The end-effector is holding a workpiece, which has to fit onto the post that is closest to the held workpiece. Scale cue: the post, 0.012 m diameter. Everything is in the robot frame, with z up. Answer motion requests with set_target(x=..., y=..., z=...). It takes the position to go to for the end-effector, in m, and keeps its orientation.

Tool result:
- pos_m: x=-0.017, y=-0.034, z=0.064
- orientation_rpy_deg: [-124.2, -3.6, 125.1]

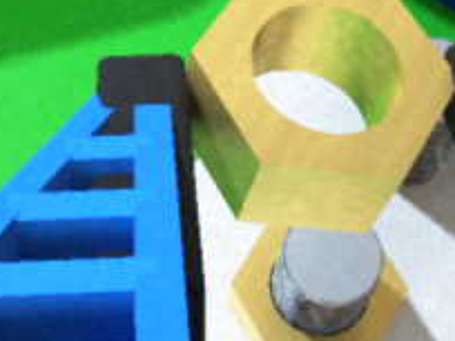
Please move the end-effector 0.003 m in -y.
set_target(x=-0.017, y=-0.037, z=0.064)
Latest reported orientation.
[-124.2, -3.6, 125.1]
